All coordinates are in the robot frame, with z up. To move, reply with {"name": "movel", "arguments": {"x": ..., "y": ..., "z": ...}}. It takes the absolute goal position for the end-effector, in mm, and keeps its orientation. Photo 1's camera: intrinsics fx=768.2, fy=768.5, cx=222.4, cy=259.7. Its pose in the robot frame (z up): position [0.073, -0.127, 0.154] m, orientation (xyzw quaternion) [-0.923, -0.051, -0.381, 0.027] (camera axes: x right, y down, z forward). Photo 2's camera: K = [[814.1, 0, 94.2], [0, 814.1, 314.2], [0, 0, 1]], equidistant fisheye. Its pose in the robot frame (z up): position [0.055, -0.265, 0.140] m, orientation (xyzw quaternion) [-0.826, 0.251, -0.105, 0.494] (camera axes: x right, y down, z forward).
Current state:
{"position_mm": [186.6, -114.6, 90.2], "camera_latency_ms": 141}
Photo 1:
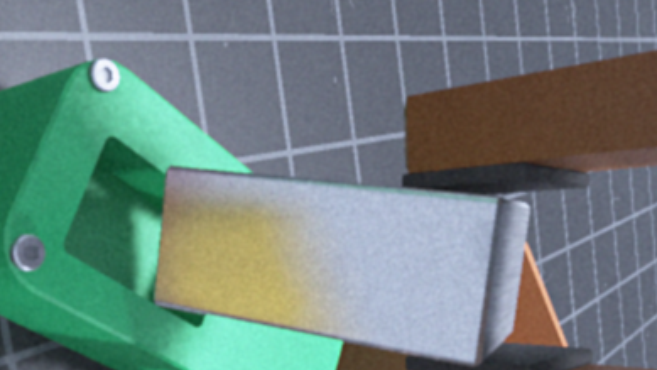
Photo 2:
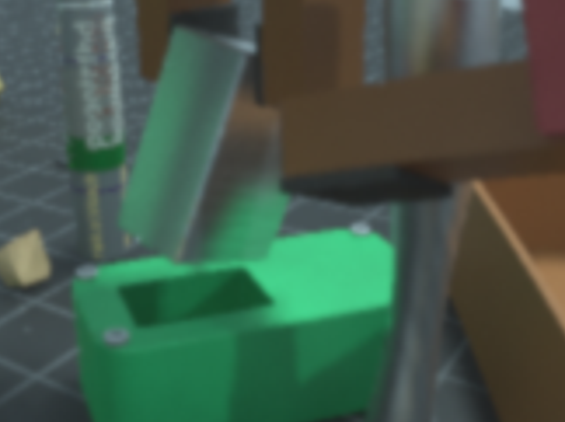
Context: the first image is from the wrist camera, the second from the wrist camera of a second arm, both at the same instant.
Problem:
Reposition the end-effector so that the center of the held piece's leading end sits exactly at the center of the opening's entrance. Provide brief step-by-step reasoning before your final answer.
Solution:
Now at [186.6, -114.6, 90.2]
Move by [0.0, 0.1, -15.3]
x: 186.6 + 0.0 = 186.6
y: -114.6 + 0.1 = -114.5
z: 90.2 - 15.3 = 74.9
Answer: {"name": "movel", "arguments": {"x": 186.6, "y": -114.5, "z": 74.9}}
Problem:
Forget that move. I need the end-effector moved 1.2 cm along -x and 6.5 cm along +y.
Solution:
{"name": "movel", "arguments": {"x": 174.6, "y": -49.6, "z": 90.2}}
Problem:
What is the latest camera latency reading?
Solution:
141 ms
